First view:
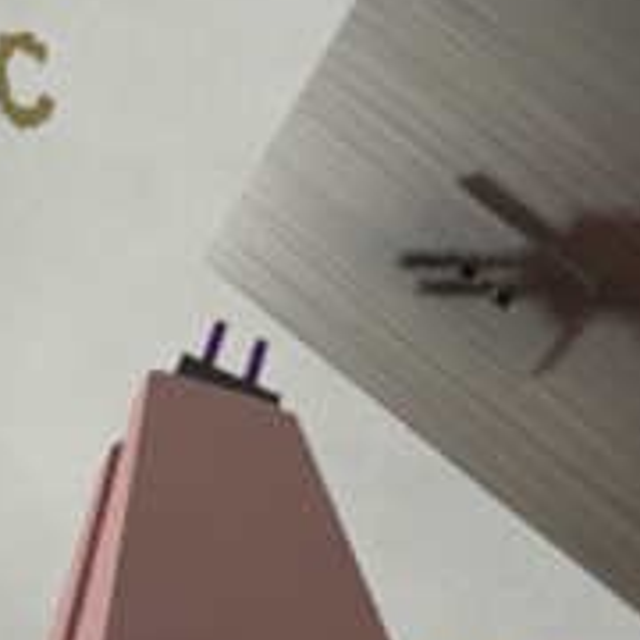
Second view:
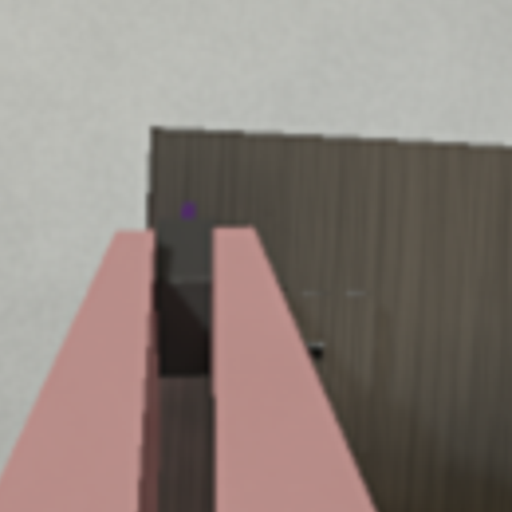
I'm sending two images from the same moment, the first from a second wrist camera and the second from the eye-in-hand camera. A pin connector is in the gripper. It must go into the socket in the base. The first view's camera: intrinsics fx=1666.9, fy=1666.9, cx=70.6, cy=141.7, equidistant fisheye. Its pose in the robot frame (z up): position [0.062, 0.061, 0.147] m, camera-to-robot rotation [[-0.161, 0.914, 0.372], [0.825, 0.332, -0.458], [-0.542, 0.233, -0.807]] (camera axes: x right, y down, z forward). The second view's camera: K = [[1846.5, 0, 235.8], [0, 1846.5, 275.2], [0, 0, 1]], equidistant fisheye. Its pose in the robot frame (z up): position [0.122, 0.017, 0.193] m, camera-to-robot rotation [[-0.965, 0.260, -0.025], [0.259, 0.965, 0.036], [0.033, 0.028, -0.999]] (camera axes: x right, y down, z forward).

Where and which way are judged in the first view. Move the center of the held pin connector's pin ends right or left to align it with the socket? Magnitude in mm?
Right, 16.5 mm

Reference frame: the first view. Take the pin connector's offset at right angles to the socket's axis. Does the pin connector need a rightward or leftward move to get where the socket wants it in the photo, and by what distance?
Rightward, 16.5 mm

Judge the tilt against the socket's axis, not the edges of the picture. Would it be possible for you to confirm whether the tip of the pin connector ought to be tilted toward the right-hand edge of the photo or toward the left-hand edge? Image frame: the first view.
It ought to be tilted toward the right-hand edge.

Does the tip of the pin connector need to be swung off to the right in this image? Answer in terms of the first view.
Yes.

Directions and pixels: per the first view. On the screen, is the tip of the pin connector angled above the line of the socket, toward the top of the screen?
Yes

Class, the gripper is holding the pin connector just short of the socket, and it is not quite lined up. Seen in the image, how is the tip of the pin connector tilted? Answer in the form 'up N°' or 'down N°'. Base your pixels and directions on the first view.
up 10°

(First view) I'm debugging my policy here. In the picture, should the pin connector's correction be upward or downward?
Upward

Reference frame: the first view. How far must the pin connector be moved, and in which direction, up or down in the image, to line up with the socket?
4.3 mm up
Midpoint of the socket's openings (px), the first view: (484, 285)
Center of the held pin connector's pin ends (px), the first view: (240, 335)
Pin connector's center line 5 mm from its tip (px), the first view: (229, 369)
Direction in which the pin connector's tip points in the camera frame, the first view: [0.25, -0.43, 0.87]
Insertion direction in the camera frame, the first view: [0.54, -0.23, 0.81]
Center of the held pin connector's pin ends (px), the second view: (189, 228)
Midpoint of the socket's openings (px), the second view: (313, 372)
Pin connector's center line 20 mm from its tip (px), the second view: (186, 323)
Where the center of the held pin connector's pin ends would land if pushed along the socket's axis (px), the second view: (188, 228)
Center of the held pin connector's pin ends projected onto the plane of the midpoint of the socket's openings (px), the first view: (293, 297)

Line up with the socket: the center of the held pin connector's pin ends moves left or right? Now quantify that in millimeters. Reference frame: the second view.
Right, 11.1 mm

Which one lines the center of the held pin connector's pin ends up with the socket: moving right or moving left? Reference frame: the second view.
Right
